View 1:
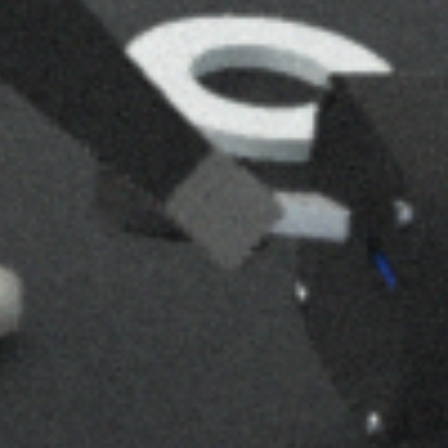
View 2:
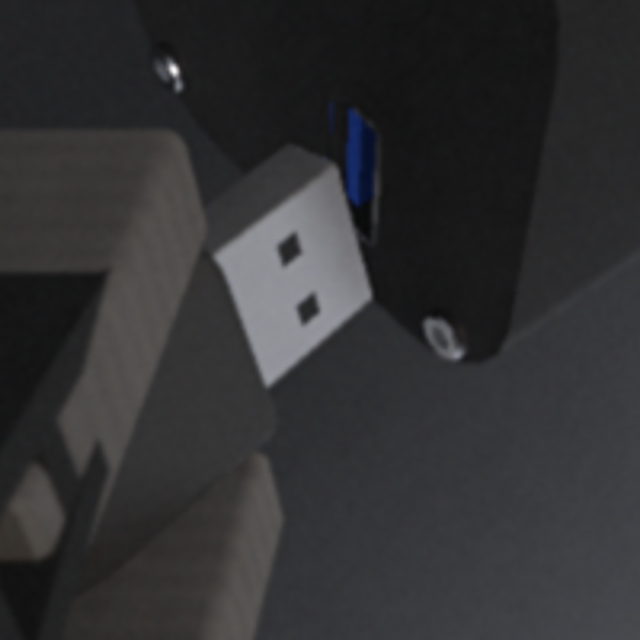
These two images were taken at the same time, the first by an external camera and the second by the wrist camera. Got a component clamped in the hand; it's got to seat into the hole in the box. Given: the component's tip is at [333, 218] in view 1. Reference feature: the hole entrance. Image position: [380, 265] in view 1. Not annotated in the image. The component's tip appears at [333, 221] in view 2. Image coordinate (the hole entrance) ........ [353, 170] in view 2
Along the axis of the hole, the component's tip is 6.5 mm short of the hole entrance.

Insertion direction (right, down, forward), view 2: [0.68, -0.54, 0.50]
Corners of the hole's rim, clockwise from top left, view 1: [370, 229], [395, 271], [391, 301], [366, 259]
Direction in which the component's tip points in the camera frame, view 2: [0.57, -0.63, 0.53]
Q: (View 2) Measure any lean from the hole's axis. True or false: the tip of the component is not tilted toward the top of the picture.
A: False
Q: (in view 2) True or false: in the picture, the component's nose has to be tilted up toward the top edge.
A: False
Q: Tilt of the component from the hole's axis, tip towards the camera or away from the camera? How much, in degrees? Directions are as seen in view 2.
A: Away, 4°
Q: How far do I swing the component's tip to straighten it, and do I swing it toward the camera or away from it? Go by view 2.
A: 4°, toward the camera
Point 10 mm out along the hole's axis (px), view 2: [242, 233]
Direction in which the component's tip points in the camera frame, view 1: [0.87, 0.06, 0.49]
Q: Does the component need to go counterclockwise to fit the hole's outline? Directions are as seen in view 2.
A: No
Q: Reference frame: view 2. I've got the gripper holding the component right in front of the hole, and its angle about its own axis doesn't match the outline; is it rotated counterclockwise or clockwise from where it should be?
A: It's rotated 18° counterclockwise from where it should be.
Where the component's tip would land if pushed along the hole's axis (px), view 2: [405, 179]
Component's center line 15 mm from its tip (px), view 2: [171, 350]
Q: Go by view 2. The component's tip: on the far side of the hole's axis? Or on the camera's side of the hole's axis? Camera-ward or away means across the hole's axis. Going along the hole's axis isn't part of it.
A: Camera's side
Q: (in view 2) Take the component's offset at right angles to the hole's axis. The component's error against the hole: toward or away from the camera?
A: Toward
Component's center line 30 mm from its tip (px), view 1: [132, 197]
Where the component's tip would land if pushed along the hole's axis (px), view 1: [376, 217]
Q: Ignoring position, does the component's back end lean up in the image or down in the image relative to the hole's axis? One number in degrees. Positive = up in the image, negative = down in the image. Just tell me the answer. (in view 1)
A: +7
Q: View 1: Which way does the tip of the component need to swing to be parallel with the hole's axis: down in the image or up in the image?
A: Up
